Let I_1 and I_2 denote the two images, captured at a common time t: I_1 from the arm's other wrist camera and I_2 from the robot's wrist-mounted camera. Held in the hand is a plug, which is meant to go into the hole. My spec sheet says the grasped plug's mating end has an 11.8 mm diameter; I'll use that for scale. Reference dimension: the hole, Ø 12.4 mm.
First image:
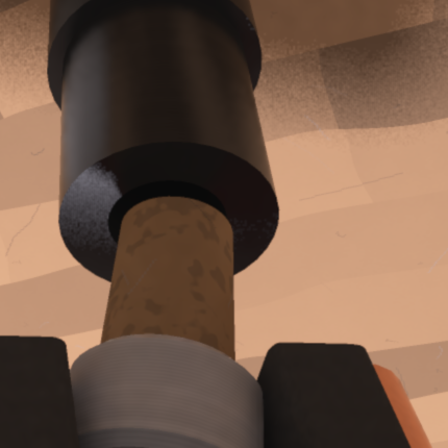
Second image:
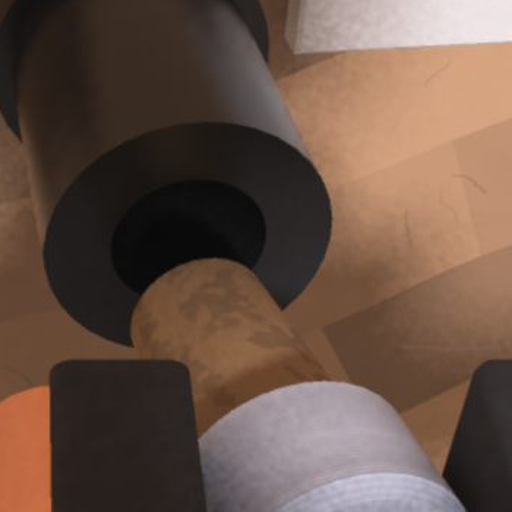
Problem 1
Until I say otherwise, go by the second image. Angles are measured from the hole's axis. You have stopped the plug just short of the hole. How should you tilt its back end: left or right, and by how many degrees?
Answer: Left, 8°
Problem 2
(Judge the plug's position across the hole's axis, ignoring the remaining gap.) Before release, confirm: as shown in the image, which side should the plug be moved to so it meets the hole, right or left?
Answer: Right
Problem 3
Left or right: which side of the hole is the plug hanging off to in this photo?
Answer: left
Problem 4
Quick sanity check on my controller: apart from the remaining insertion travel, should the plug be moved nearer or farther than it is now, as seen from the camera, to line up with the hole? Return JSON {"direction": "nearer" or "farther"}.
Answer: {"direction": "nearer"}
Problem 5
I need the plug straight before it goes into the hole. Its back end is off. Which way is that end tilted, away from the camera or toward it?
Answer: Toward the camera.
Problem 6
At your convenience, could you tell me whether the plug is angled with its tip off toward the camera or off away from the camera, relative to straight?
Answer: Away
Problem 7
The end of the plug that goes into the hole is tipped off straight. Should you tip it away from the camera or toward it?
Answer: toward
